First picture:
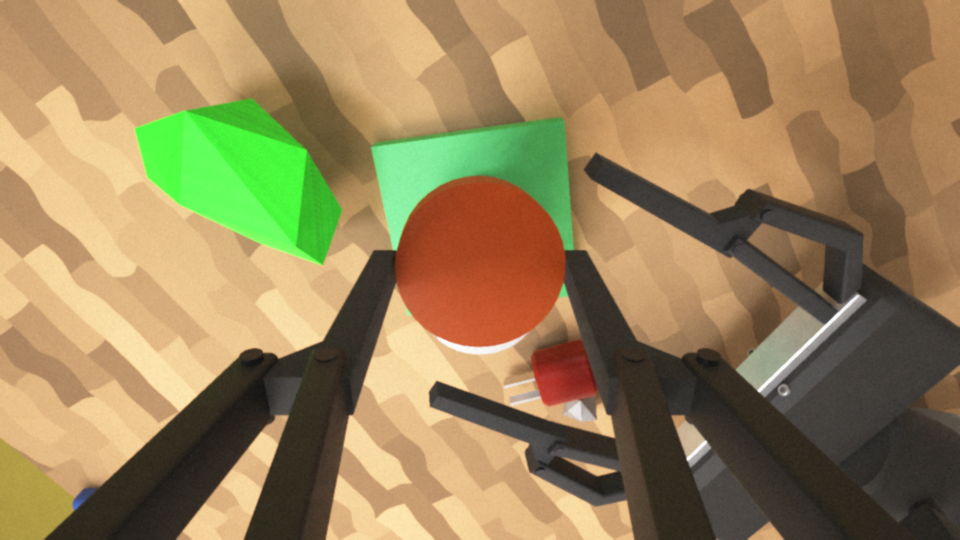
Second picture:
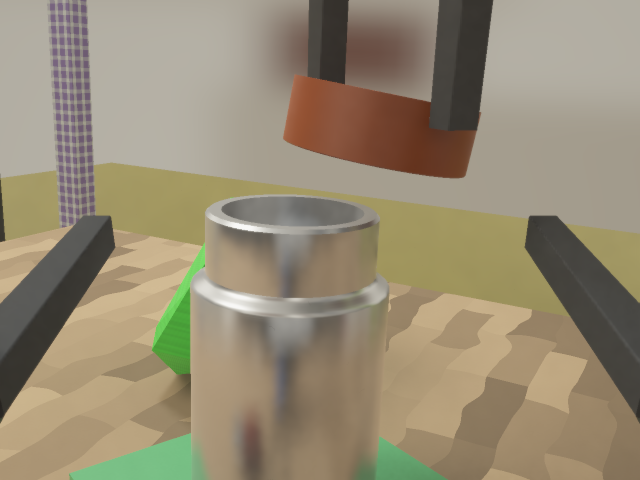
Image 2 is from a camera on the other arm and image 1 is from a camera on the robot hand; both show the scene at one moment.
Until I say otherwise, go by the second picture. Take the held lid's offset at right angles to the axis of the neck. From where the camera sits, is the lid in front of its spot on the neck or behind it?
behind

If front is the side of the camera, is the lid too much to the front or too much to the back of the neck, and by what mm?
Too much to the back, 14.2 mm.

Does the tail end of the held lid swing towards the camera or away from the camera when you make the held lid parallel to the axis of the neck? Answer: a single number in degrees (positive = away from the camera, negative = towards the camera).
-1

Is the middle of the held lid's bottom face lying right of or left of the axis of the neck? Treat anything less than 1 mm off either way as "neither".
Right

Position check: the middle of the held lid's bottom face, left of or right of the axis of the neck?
Right

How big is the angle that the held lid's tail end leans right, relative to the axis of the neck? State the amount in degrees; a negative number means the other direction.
+9

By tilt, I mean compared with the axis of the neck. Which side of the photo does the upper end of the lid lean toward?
The right.

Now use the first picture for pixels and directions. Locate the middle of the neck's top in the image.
(479, 303)

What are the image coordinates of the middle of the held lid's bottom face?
(477, 253)

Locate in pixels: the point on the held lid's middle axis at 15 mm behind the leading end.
(480, 266)

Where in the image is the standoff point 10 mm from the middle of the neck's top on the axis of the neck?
(479, 316)

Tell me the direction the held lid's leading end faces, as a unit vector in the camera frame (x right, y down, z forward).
[-0.06, -0.28, 0.96]

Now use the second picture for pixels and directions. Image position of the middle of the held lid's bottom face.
(373, 156)

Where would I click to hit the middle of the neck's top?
(293, 210)

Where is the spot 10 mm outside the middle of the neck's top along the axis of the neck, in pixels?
(294, 172)

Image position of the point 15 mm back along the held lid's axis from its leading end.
(385, 102)

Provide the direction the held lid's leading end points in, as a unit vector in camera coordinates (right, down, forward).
[-0.19, 0.95, 0.23]

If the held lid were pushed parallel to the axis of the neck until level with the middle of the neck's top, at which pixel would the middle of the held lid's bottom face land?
(370, 203)

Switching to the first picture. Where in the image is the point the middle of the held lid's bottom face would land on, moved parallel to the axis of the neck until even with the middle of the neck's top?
(477, 239)
